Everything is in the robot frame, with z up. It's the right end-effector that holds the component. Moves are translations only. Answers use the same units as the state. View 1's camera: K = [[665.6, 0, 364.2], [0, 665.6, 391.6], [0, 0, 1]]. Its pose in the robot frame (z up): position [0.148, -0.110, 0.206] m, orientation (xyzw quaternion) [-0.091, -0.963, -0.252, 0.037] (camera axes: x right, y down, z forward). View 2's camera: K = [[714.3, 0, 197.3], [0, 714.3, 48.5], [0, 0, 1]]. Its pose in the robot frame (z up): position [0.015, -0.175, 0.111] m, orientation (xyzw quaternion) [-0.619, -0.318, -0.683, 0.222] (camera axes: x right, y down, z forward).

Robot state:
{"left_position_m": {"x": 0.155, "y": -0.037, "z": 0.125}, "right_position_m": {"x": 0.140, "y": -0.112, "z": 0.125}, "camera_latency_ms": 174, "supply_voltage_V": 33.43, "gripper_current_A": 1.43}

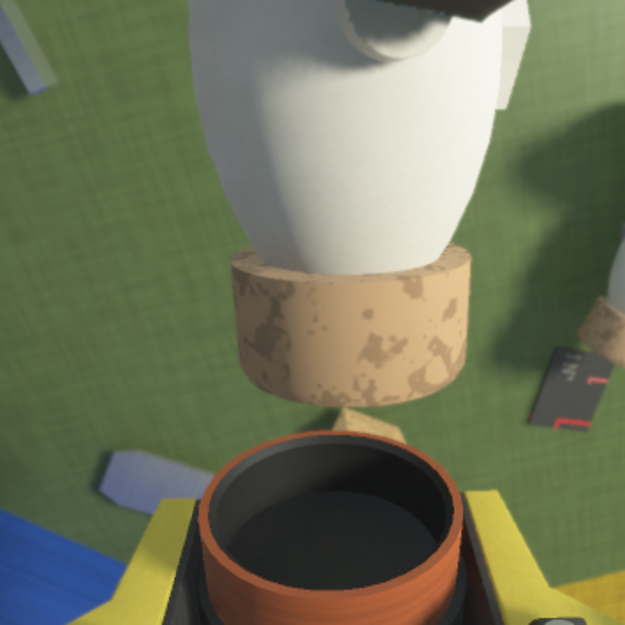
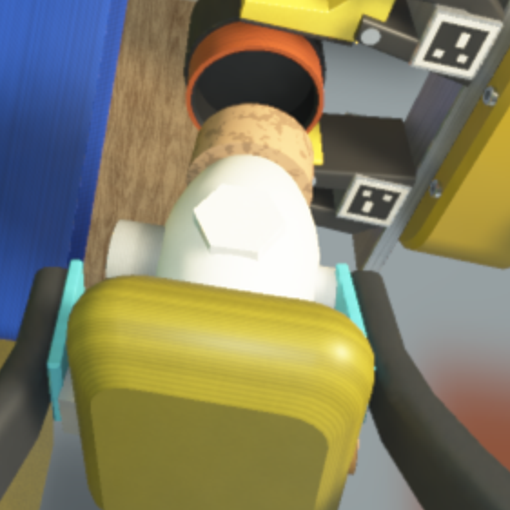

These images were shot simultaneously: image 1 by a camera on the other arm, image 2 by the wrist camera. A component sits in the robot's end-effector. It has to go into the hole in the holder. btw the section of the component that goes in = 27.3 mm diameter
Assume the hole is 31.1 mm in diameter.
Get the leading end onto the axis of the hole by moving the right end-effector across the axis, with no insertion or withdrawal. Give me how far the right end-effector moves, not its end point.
{"x": 0.003, "y": 0.000, "z": 0.001}
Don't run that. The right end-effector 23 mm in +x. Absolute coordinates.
{"x": 0.163, "y": -0.112, "z": 0.125}
